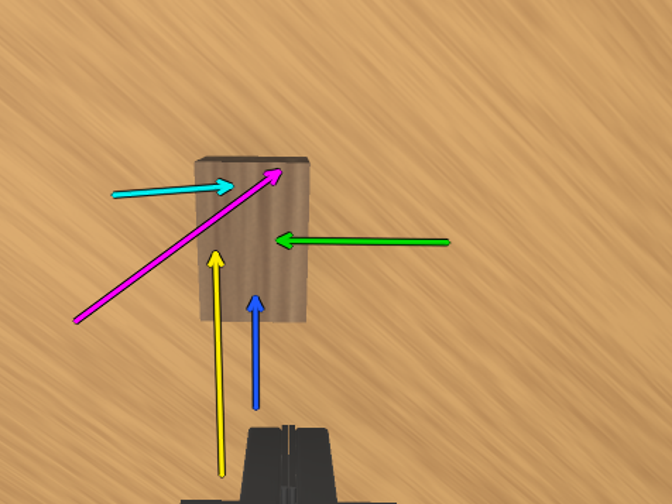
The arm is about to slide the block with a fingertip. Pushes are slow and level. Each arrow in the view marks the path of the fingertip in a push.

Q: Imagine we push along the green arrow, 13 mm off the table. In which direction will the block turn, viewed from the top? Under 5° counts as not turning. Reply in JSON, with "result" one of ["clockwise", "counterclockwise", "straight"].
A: {"result": "straight"}
